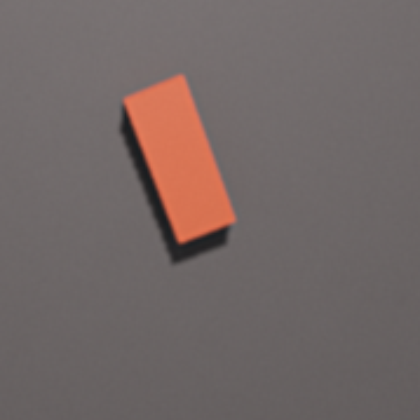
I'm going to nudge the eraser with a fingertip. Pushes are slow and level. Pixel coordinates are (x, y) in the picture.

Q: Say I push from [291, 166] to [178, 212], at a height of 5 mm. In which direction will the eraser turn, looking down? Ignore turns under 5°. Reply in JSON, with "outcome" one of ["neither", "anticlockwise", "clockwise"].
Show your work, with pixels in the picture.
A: In the picture, it goes mostly left.
The center of mass is at [179, 160].
The push's line passes below the center of mass.
Pushing left, below the center of mass, turns it clockwise.
Answer: {"outcome": "clockwise"}
